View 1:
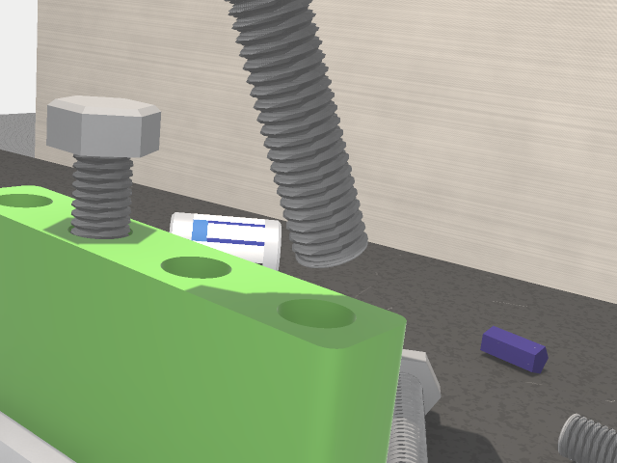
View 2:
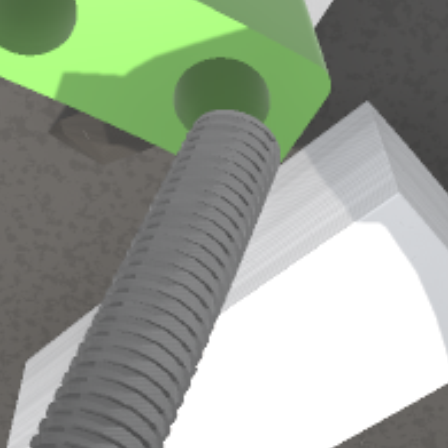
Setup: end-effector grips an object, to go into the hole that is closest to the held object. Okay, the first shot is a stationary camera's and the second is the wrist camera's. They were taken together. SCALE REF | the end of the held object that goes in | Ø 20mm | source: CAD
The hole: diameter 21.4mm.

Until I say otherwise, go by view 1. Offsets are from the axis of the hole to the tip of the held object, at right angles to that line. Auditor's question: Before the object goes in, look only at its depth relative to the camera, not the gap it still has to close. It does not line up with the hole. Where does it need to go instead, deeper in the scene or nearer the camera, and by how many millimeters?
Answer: Deeper in the scene, 1.8 mm

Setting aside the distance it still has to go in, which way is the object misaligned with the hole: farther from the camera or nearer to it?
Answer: Nearer

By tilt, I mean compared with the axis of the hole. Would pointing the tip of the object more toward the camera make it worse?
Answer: No

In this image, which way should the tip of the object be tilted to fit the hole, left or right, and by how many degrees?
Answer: Left, 19 degrees

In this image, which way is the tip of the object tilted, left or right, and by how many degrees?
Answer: Right, 19 degrees

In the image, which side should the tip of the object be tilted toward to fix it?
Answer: Left

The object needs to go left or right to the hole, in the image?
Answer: Left

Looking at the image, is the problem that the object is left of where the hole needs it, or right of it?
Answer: It's right of it.

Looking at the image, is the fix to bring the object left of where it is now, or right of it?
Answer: The fix is to bring it left.
